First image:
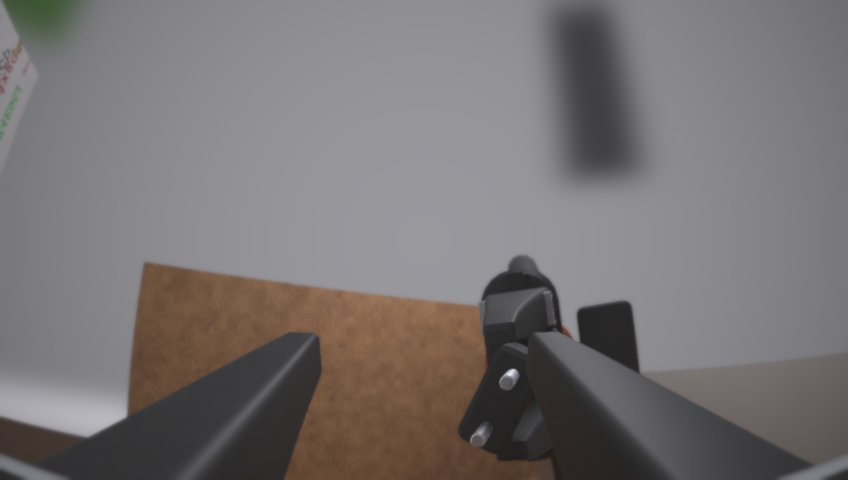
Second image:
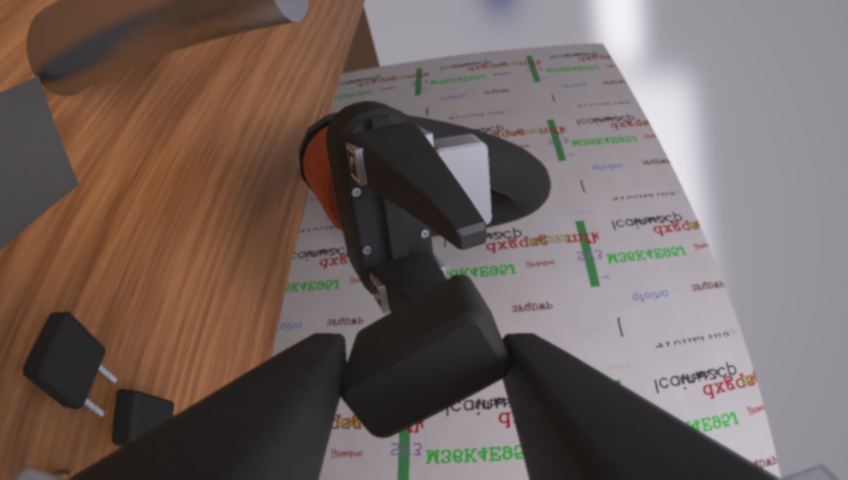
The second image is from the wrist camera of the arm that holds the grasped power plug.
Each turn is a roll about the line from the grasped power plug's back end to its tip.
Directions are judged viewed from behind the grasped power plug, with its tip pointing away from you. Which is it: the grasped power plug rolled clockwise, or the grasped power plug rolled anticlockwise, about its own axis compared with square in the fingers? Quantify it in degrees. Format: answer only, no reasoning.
Anticlockwise, 32°
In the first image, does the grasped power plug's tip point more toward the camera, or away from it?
Toward
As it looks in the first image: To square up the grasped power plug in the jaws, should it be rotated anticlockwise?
Yes
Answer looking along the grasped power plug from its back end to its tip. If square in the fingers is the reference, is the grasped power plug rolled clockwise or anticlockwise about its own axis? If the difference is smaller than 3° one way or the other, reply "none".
Anticlockwise
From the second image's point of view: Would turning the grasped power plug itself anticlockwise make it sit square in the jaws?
No
